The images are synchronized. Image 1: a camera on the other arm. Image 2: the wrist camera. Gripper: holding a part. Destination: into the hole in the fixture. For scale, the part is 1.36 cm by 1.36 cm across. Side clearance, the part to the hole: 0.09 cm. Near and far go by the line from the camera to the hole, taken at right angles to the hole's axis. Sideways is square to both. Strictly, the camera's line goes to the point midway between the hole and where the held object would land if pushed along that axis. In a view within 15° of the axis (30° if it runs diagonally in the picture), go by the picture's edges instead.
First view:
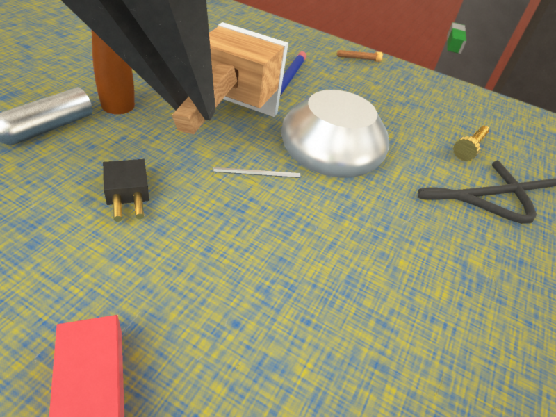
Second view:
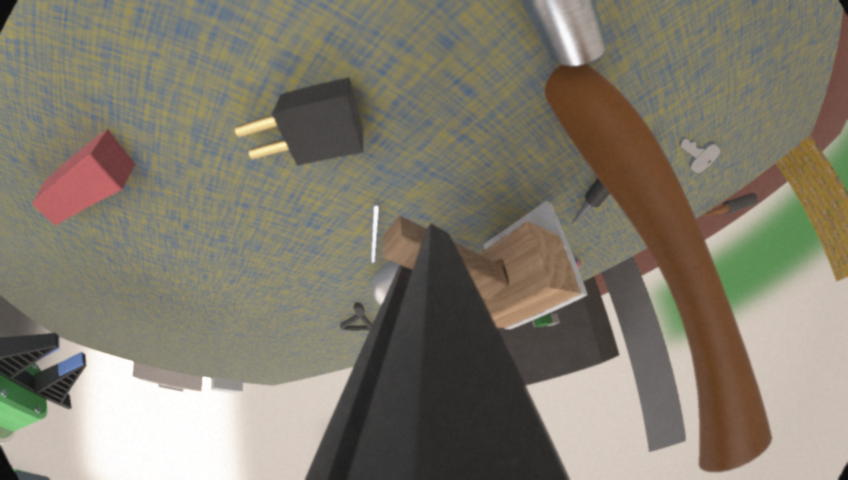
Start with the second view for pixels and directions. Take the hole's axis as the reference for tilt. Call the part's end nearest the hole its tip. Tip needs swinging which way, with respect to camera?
Away from the camera.
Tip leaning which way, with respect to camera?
Toward the camera.
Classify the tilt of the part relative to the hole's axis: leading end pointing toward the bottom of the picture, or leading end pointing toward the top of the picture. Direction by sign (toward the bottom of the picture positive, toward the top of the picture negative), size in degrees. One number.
+10
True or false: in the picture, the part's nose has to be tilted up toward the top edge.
True
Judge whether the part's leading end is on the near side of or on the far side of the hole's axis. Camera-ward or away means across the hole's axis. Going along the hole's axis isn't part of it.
Near side
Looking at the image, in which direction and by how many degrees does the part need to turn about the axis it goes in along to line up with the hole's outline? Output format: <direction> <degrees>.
clockwise 12
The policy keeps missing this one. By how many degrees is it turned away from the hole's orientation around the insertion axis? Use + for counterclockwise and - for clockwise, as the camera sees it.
12°
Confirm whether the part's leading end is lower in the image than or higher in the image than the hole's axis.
Lower
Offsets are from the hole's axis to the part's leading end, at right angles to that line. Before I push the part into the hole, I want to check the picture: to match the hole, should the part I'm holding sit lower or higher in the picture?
higher
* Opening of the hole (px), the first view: (228, 76)
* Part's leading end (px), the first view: (227, 72)
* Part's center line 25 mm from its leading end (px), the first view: (209, 93)
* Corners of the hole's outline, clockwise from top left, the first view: (219, 63), (239, 69), (237, 89), (218, 82)
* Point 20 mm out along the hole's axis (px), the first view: (215, 87)
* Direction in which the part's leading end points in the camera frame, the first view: [0.41, -0.73, 0.54]
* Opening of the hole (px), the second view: (494, 277)
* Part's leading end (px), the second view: (494, 282)
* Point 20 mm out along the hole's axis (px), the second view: (466, 271)
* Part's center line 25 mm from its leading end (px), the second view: (456, 265)
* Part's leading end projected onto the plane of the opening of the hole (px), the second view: (496, 282)
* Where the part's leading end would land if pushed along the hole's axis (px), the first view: (228, 71)
